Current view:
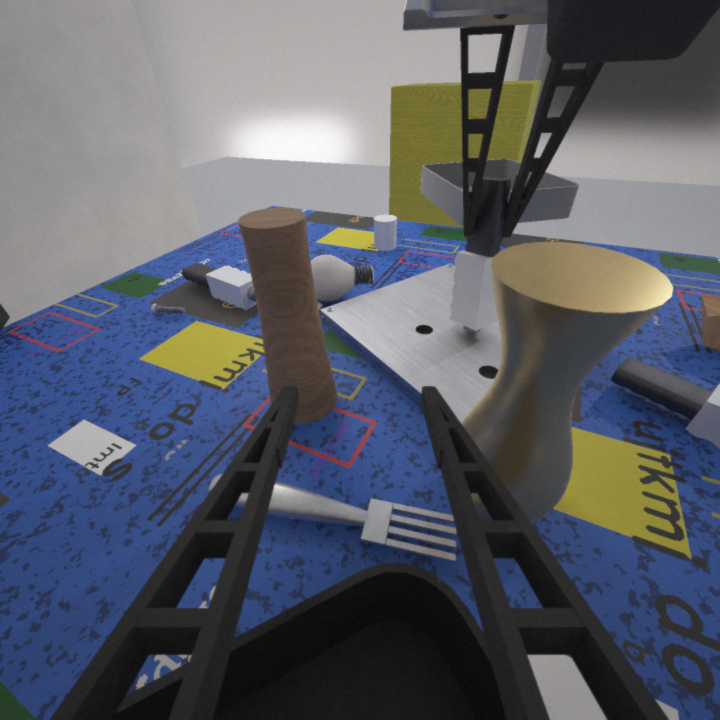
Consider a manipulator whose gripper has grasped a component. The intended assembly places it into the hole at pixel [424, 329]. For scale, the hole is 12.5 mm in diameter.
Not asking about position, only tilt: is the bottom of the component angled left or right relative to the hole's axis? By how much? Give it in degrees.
2 deg right
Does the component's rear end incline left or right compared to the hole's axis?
Left
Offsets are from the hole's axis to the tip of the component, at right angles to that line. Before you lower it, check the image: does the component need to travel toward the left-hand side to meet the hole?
Yes
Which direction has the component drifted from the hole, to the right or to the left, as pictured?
It has drifted to the right.
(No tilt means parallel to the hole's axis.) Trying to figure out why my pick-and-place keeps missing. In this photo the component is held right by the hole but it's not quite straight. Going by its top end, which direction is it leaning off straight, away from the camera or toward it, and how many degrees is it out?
Away from the camera, 6°
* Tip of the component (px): (472, 328)
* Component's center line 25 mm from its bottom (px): (476, 294)
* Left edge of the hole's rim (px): (415, 328)
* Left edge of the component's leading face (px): (463, 327)
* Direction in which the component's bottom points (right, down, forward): [0.05, 0.85, 0.53]
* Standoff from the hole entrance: 2 mm
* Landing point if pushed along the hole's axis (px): (471, 331)
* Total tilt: 6 deg
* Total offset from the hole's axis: 33 mm
